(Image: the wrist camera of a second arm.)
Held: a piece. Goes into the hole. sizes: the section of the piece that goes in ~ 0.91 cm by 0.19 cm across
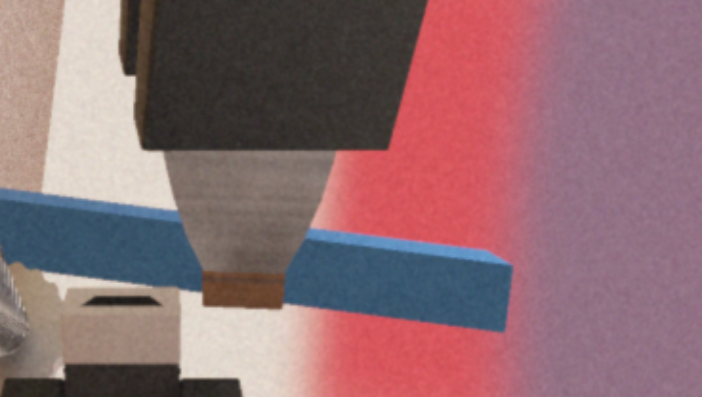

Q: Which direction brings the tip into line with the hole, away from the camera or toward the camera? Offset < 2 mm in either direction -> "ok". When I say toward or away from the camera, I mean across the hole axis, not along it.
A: away

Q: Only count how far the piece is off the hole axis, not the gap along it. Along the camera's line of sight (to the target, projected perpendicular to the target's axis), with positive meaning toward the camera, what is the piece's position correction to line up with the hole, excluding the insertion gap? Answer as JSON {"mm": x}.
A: {"mm": -5}

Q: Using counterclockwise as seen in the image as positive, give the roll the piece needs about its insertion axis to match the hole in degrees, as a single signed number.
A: 5

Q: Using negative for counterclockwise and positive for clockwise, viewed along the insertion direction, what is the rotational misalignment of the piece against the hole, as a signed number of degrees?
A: +5°

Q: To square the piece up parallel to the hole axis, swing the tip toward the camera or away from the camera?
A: toward

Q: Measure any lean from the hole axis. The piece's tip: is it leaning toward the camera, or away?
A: away

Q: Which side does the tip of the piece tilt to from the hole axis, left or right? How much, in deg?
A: 1 degree right

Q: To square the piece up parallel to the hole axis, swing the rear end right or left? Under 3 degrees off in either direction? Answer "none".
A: none

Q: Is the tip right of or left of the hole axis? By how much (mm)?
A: 14 mm right

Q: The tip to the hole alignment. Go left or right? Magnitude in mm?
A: 14 mm left
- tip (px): (241, 303)
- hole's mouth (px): (122, 300)
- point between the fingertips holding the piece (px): (239, 95)
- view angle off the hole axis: 60 degrees
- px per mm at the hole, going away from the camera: 4.3
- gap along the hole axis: 3 mm
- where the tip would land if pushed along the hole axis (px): (241, 325)
